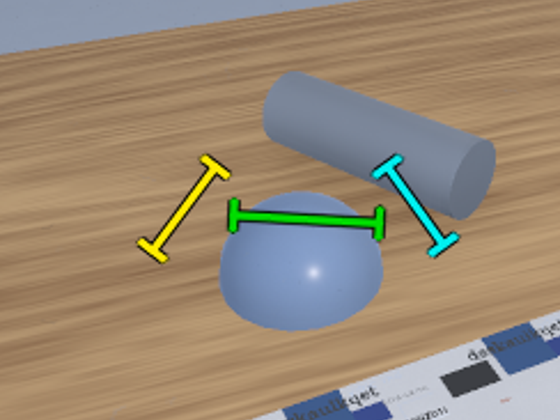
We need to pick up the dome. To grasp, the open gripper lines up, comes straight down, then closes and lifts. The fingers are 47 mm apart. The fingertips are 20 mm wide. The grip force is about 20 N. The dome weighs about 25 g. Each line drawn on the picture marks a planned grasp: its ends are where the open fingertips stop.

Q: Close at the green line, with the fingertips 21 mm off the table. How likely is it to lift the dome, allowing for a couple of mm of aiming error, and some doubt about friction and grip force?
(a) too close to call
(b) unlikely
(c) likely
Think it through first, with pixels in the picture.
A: Open fingertips: (233, 215) and (379, 223)
Way in: clear.
The fingers overlap it by 6 mm from their tips.
They meet a corner or a slope.
That's too steep for friction to hold.
Answer: b
